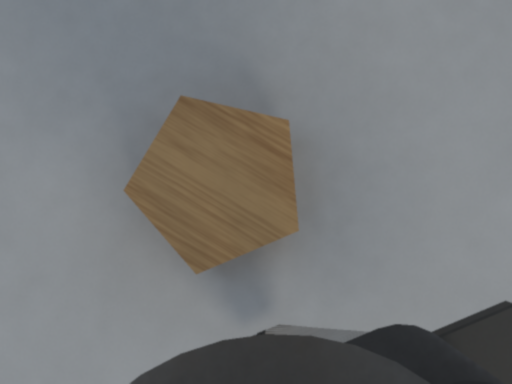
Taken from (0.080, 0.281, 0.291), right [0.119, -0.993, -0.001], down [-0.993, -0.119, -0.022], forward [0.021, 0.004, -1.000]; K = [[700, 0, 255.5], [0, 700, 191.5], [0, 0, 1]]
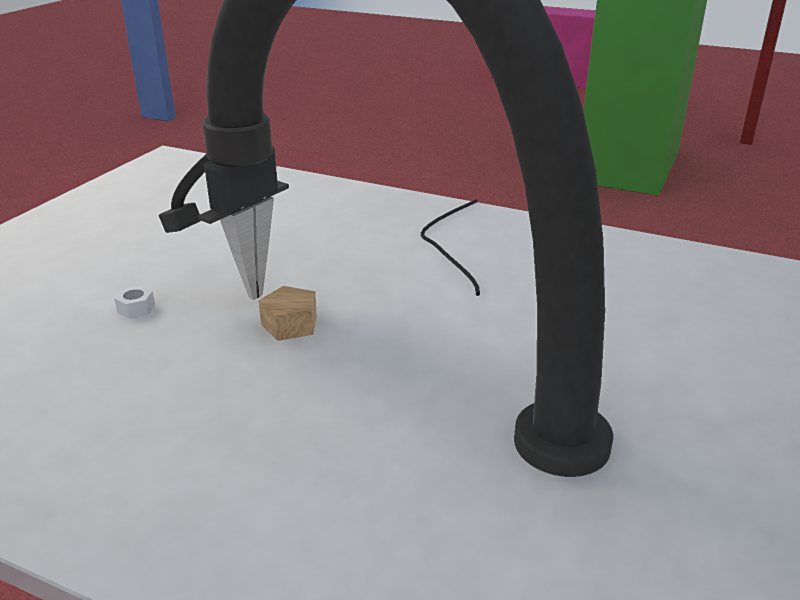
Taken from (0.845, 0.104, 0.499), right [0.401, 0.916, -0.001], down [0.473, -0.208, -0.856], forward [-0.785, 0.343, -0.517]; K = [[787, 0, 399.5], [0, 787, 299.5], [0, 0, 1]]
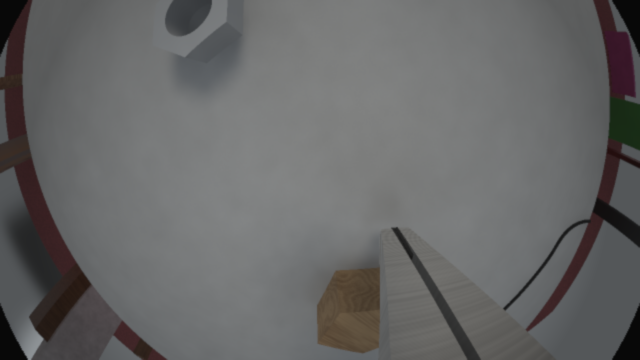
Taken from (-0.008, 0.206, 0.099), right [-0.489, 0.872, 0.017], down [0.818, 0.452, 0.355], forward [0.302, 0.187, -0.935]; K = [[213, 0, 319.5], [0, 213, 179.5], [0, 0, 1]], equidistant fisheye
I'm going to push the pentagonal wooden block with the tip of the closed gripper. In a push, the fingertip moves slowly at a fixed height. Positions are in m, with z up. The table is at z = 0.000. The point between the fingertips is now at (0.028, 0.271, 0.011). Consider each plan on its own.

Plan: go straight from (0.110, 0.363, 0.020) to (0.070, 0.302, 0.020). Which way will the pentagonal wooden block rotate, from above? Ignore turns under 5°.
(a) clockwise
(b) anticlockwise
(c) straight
b

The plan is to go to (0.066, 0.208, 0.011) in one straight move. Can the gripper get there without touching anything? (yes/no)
yes

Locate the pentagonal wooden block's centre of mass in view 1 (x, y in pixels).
(220, 183)

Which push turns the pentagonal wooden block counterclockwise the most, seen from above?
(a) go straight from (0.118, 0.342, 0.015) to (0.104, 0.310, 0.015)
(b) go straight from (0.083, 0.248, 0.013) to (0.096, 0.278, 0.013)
(b)

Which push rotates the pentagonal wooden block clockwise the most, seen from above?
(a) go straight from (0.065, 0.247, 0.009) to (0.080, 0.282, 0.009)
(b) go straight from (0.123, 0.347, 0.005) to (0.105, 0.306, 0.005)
(b)

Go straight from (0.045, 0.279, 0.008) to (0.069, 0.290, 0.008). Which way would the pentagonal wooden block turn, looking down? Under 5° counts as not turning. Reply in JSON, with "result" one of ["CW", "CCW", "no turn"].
{"result": "no turn"}
